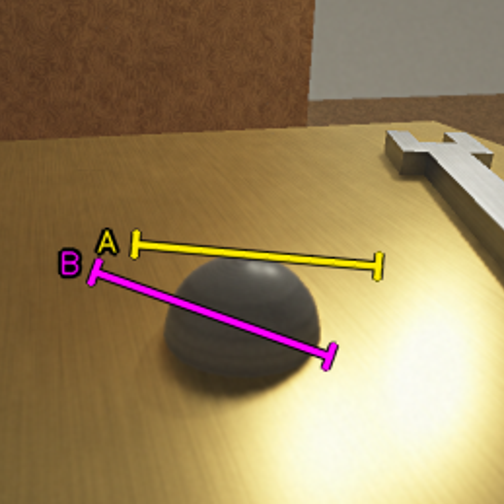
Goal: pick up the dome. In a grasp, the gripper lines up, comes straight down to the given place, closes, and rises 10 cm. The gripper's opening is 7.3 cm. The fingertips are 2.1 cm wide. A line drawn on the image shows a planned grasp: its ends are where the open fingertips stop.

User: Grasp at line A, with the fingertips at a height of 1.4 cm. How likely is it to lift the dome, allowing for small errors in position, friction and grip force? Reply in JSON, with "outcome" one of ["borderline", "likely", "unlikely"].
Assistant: {"outcome": "unlikely"}
